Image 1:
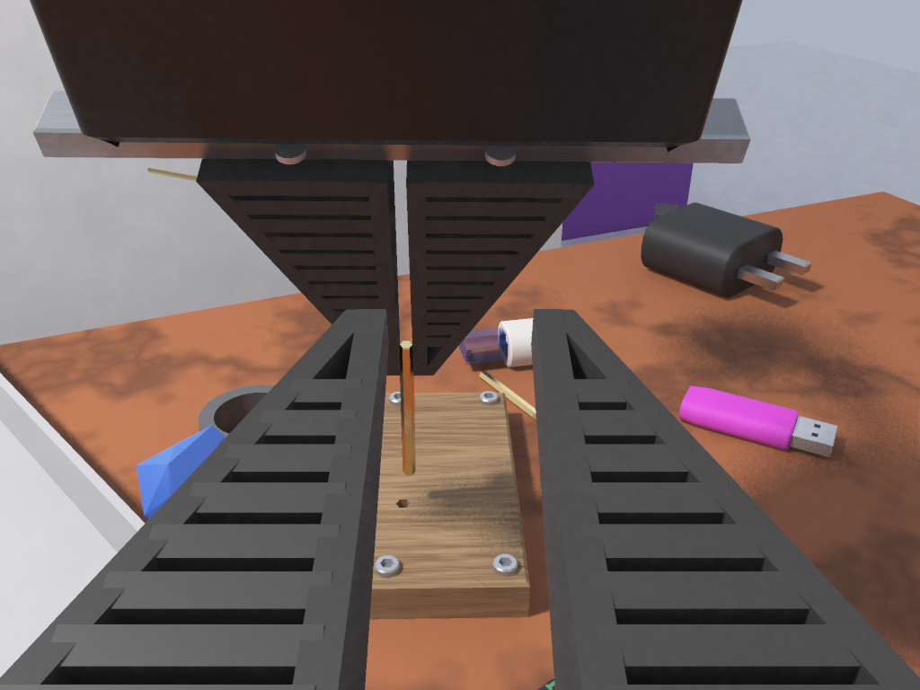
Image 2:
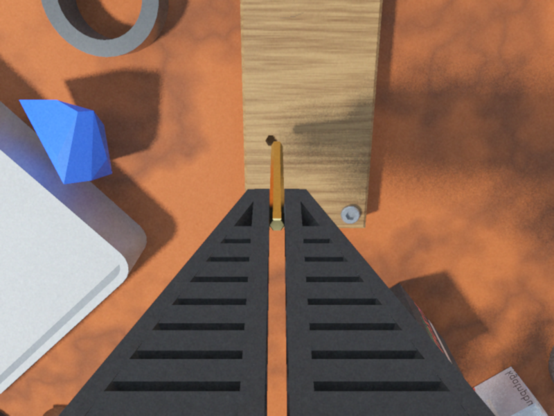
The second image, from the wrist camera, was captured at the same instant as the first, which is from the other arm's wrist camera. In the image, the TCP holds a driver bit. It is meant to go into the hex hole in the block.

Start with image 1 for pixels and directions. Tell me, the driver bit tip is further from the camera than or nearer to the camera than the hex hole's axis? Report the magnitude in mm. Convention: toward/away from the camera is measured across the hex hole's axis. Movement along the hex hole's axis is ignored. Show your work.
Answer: Image 1: tip at (409, 471), hex hole at (403, 503)
Image 2: tip at (277, 145), hex hole at (271, 140)
Let g be the gap along the axis, d the offset away from image 1's camera, and s the offset to the right in image 1
s ≈ 1.8 mm
In image 1 it looks 7.9 mm out along the axis: 0.77 g + 0.64 d = 7.9
In image 2 it looks 1.3 mm out along the axis: 0.22 g - 0.97 d - 0.13 s = 1.3
Solving: g = 9.7 mm, d = 0.6 mm
So: 0.6 mm further

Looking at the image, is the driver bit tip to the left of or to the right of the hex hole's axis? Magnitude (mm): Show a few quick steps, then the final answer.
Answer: Tip at (409, 471), hex hole at (403, 503)
Gap along the axis ≈ 9.8 mm
Pushed straight in, it lands at (409, 501)
Its miss has a component of 6.8 px to the right
Scale that way ≈ 3.83 px/mm
Offset = 6.8 / 3.83 = 1.8 mm
So: 1.8 mm right

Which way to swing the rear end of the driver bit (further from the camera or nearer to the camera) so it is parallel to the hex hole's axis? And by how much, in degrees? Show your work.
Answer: Tip at (409, 471)
30 mm back along its center line: (407, 383)
If it were straight, that would be at (406, 372)
The difference has a component of 10.6 px nearer to the camera
At about 2.22 px/mm, that's 10.6 / 2.22 = 4.8 mm
Its rear end leans asin(4.8 / 30) = 9° that way, so its tip points further from the camera
So: 9 degrees further

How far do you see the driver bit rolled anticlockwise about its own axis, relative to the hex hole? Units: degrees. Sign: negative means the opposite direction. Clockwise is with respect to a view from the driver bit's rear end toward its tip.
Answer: 0
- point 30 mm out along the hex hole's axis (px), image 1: (400, 407)
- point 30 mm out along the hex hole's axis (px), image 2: (269, 168)
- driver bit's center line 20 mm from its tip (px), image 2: (277, 177)
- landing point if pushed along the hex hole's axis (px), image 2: (277, 138)

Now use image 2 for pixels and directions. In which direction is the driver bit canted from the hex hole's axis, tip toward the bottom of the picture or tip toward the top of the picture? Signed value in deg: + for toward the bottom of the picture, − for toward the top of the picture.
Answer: -9

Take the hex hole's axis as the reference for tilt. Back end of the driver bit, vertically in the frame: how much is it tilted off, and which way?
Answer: 9°, down
